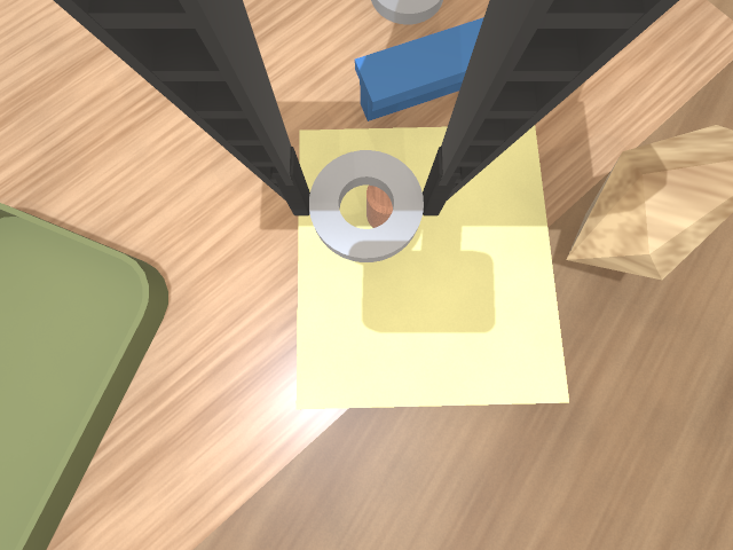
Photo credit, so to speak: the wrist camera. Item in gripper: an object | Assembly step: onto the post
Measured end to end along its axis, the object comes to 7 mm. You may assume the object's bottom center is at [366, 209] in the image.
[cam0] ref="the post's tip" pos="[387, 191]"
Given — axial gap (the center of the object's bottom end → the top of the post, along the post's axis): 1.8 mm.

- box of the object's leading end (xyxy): [311, 159, 420, 262]
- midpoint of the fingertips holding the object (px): [366, 204]
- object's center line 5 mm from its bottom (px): [366, 204]
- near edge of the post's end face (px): [386, 206]
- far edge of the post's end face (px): [388, 176]
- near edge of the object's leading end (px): [362, 262]
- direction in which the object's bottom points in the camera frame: [0.00, 0.20, 0.98]
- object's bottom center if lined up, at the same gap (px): [388, 189]
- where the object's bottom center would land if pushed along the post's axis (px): [366, 211]
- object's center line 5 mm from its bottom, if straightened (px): [366, 204]
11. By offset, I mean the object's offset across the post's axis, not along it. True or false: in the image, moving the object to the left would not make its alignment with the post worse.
False
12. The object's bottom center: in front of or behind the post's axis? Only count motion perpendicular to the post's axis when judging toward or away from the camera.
in front
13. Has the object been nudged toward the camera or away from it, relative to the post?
Toward it
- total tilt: 0 deg
